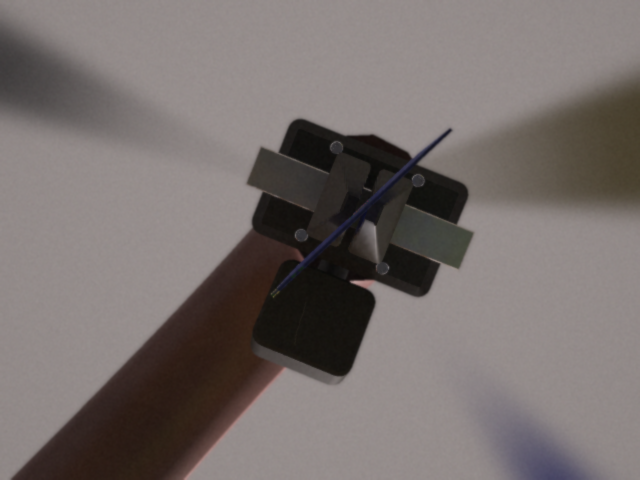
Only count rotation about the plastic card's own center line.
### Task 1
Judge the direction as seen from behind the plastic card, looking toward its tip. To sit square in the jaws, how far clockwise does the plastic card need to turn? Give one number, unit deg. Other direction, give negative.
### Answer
25

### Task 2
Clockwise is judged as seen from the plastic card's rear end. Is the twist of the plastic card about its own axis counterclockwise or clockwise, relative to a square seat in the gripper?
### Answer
Counterclockwise

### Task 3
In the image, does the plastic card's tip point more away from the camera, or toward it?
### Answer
Toward

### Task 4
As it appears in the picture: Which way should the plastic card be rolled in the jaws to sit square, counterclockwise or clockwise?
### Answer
Counterclockwise

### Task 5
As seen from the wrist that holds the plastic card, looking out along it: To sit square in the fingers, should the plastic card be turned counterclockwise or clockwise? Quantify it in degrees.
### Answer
Clockwise, 25 deg
